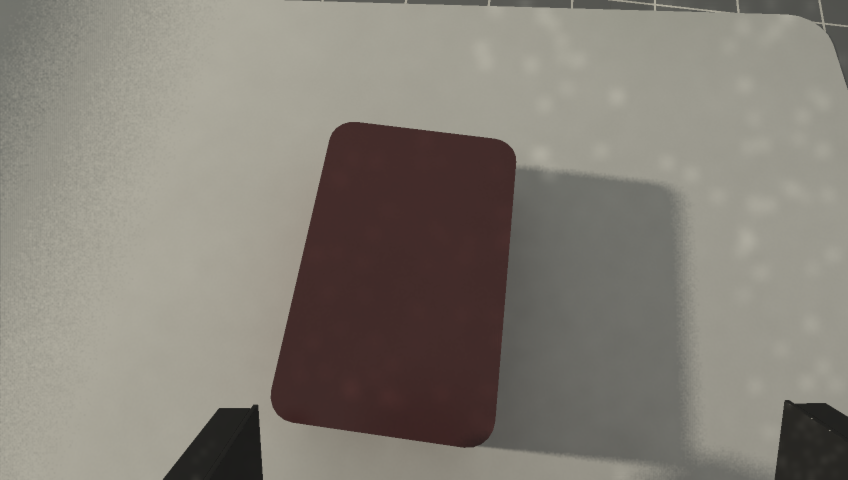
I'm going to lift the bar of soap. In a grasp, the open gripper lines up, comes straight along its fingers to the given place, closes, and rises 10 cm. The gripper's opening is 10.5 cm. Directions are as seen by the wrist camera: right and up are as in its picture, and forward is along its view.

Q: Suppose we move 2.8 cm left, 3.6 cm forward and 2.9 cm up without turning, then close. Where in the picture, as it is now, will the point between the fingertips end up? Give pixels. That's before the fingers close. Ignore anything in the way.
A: (395, 292)

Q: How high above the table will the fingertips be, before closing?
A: 1.8 cm

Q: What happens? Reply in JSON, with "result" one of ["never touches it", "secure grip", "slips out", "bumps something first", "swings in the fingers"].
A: {"result": "secure grip"}

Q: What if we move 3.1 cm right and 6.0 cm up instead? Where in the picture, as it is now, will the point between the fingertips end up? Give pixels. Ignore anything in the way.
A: (674, 160)
